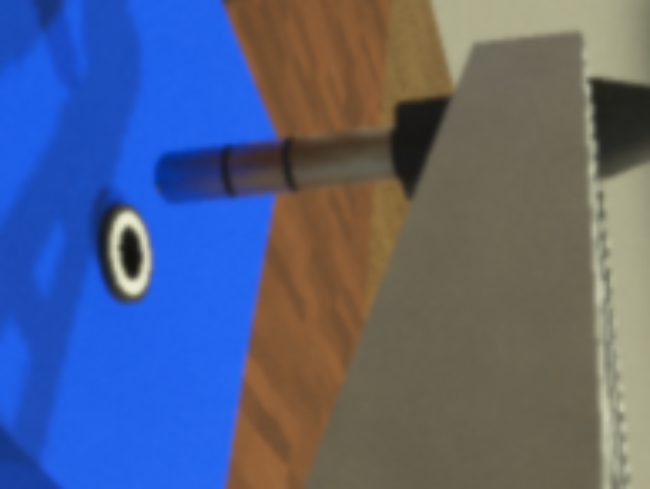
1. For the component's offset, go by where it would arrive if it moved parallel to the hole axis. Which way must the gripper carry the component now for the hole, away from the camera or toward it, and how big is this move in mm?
Away from the camera, 2.3 mm.
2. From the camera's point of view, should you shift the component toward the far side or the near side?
The far side
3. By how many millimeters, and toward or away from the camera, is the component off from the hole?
2.3 mm toward the camera.
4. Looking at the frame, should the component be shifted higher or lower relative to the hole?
Lower
